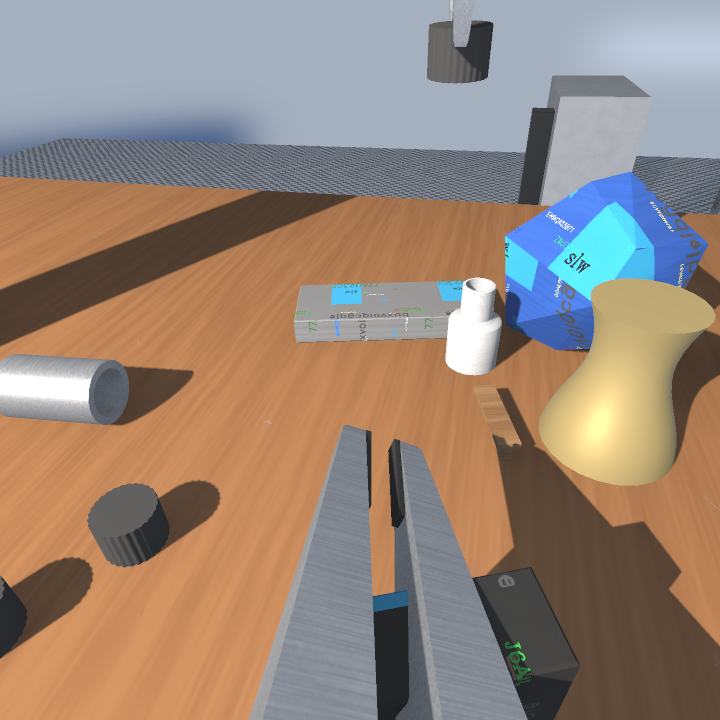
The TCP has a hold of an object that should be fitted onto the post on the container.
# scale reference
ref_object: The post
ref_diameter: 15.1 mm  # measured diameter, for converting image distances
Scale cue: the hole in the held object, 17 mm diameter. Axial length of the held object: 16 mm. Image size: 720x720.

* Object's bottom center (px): (457, 76)
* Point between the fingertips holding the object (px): (458, 46)
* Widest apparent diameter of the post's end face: 34 px
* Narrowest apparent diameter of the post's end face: 15 px
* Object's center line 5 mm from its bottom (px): (458, 61)
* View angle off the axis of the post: 63.4°
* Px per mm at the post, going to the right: 2.2
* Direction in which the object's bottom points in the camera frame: [0.04, 0.77, 0.64]
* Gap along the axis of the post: 0.0843 m
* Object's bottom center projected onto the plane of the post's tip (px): (441, 284)
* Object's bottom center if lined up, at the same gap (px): (505, 75)
